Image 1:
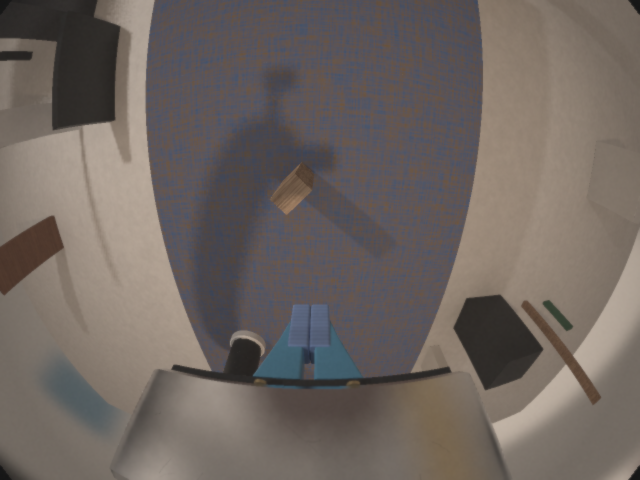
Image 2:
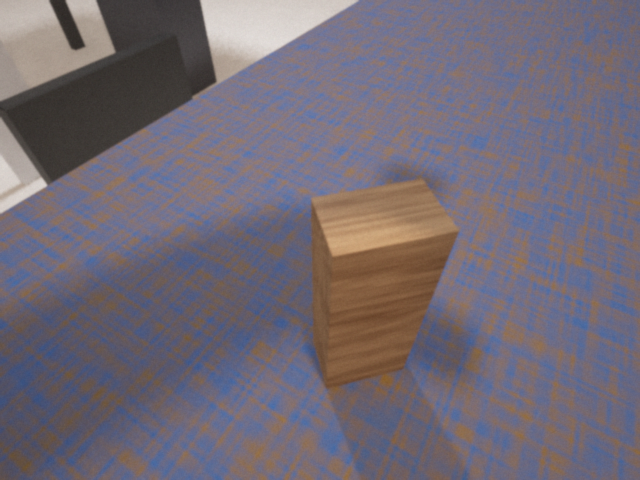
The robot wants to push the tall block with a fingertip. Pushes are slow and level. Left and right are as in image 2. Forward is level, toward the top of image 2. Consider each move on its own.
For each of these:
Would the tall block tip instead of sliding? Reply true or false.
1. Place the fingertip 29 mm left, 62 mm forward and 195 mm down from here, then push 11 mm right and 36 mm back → true
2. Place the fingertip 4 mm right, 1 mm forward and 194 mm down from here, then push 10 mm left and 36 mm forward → true
